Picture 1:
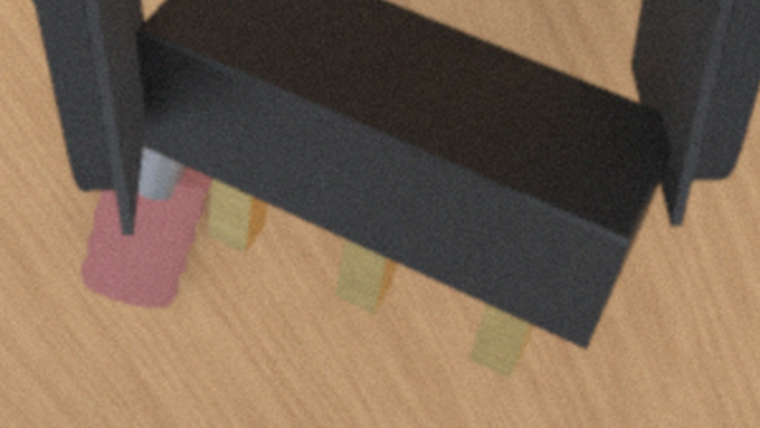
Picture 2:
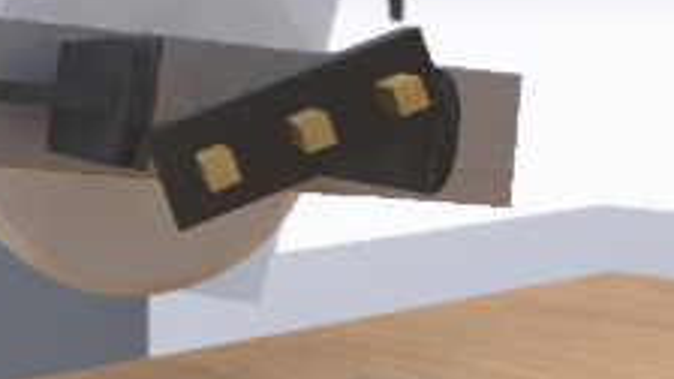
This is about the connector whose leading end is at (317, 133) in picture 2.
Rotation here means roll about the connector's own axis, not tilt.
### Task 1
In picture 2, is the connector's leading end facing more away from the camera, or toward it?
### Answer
toward
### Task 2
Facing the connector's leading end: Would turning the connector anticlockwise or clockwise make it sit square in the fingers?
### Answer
clockwise
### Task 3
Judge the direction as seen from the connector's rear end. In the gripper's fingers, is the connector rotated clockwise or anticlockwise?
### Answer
clockwise
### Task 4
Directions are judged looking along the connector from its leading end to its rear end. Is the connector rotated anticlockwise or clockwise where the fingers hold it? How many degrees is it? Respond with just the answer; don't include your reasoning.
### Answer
anticlockwise, 27°
